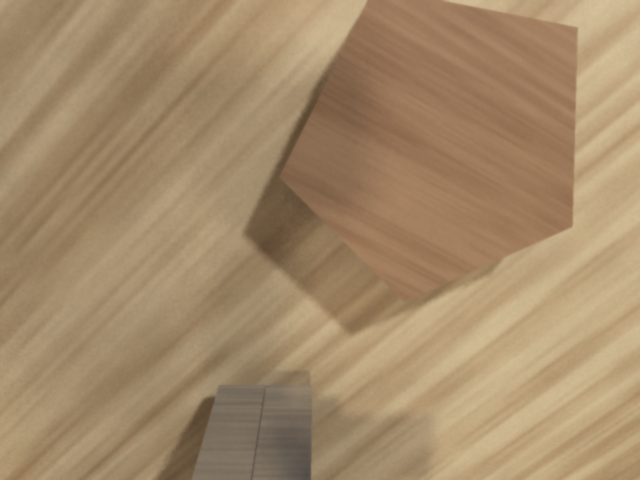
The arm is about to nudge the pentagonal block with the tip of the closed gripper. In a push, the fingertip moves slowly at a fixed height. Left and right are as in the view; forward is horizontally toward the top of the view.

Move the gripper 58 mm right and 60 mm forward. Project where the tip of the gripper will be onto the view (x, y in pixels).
(478, 213)

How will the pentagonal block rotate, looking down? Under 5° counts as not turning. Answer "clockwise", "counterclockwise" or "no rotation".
counterclockwise

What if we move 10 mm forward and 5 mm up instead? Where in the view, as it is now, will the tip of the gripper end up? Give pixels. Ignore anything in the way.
(264, 387)
